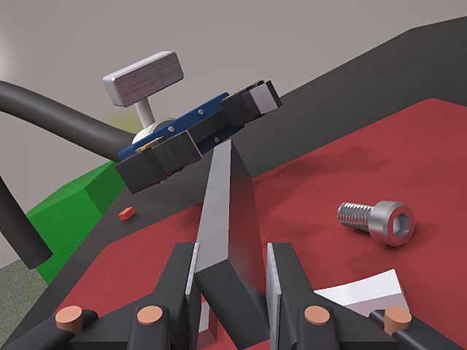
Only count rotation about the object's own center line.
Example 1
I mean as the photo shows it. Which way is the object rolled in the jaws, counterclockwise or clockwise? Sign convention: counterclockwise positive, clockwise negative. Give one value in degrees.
27
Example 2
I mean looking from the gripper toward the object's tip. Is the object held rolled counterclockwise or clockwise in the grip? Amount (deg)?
counterclockwise, 27°
